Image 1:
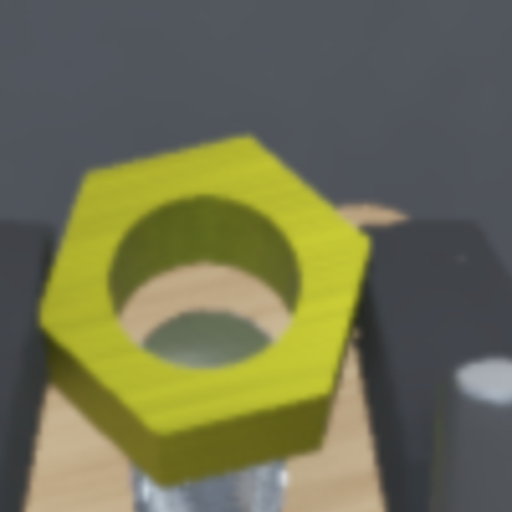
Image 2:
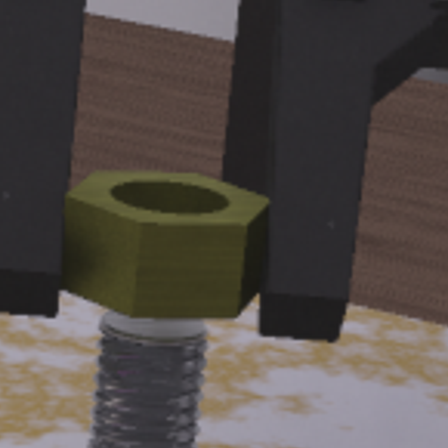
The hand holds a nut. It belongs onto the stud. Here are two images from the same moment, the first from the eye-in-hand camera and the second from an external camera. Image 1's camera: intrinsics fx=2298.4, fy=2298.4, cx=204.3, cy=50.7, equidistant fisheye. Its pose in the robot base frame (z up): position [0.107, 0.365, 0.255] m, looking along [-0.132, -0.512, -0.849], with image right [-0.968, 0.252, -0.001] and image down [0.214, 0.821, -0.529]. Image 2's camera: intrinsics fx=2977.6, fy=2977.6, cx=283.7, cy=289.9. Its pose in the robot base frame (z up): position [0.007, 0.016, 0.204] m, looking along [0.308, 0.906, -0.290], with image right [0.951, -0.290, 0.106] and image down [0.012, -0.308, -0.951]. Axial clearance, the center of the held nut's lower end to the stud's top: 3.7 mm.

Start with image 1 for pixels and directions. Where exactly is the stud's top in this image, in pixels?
(208, 381)

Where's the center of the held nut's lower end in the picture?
(205, 346)

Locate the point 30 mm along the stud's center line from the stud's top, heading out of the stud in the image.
(208, 173)

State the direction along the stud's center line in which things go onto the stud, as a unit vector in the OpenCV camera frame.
[0.00, 0.53, 0.85]

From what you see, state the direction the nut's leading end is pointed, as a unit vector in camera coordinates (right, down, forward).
[0.00, 0.53, 0.85]

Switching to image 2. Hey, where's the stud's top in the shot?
(154, 321)

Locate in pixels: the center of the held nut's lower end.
(160, 290)

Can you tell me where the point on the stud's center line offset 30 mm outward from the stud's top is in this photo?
(182, 43)

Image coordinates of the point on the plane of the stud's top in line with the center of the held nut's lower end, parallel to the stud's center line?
(157, 324)

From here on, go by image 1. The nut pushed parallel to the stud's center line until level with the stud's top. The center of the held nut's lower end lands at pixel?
(205, 368)
